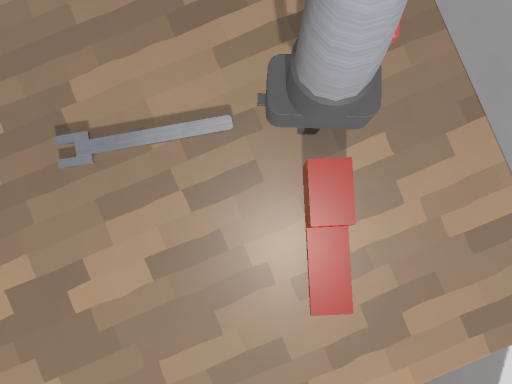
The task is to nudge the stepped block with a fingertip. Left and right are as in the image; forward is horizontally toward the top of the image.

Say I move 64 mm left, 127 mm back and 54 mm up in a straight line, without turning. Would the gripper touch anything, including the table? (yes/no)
yes
